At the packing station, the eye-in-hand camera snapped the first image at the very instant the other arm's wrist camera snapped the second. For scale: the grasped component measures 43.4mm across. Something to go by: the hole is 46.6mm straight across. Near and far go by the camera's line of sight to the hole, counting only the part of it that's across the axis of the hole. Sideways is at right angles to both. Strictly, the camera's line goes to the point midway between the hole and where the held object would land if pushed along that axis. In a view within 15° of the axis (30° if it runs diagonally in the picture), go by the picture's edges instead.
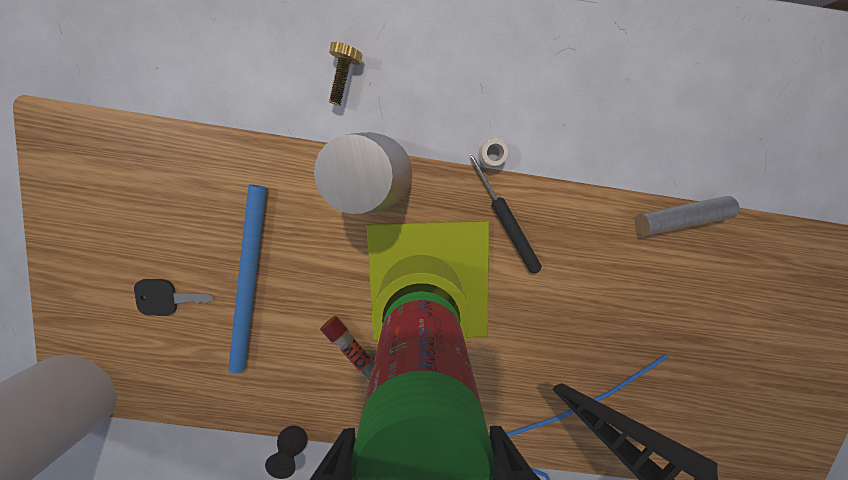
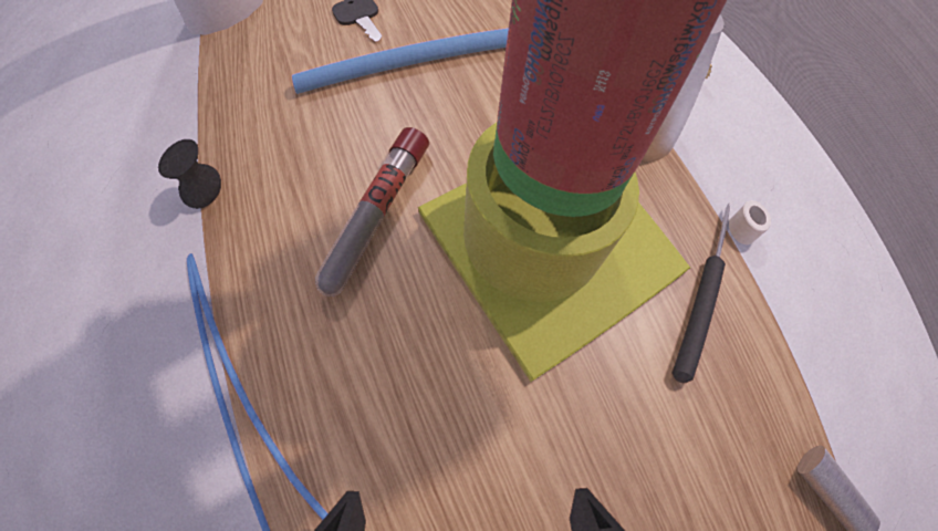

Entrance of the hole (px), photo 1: (421, 320)
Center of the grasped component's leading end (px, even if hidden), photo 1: (421, 326)
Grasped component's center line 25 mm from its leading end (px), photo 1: (421, 349)
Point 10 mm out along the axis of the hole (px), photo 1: (421, 328)
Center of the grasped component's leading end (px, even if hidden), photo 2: (561, 160)
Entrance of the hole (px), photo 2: (555, 174)
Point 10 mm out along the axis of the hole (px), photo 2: (562, 156)
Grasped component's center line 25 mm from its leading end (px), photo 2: (579, 105)
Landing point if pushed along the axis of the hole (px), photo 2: (556, 174)
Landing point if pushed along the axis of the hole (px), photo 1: (421, 320)
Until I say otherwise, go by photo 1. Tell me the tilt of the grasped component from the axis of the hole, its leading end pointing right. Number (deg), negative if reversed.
0.0
